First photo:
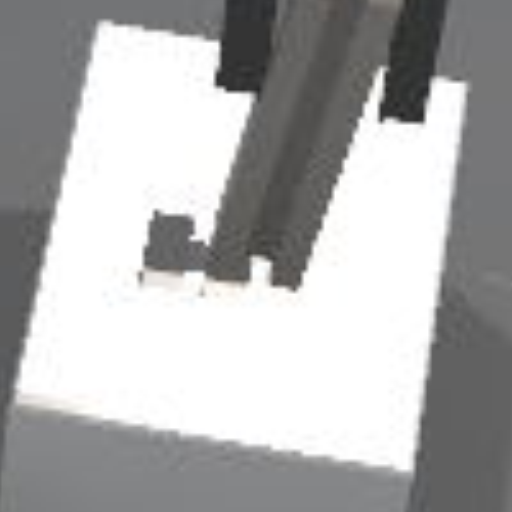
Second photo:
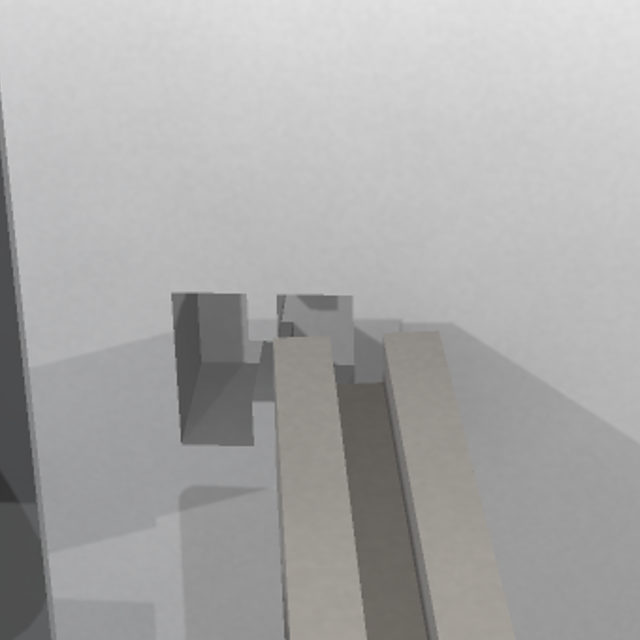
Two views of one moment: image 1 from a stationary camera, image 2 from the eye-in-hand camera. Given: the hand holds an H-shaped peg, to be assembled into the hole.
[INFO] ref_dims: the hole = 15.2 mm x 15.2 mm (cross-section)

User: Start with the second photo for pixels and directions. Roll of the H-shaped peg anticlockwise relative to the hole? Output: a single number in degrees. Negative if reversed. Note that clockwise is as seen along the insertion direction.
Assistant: -1
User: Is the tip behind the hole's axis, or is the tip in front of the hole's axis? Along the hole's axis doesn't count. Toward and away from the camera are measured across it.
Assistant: In front
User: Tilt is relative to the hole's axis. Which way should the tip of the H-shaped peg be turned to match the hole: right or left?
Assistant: Right
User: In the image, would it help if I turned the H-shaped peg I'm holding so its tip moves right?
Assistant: Yes
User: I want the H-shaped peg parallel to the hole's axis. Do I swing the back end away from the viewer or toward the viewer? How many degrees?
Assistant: Away, 3°
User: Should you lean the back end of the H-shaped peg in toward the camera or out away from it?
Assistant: away
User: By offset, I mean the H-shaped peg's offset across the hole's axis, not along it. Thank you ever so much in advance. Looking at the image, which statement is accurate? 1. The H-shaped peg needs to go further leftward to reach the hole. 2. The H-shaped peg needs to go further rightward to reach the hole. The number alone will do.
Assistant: 1
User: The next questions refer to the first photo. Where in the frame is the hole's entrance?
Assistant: (198, 256)
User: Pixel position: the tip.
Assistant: (257, 246)
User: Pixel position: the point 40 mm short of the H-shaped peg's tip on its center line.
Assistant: (331, 37)
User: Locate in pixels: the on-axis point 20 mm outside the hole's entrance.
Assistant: (212, 153)
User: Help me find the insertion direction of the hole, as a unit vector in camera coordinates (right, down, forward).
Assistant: [-0.11, 0.67, 0.74]
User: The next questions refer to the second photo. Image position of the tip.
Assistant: (356, 406)
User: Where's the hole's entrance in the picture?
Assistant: (265, 371)
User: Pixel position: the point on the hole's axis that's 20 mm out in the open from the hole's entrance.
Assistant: (235, 540)
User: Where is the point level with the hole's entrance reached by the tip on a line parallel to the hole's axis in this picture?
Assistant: (359, 376)
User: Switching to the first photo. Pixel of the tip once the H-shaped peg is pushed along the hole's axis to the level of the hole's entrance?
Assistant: (254, 267)
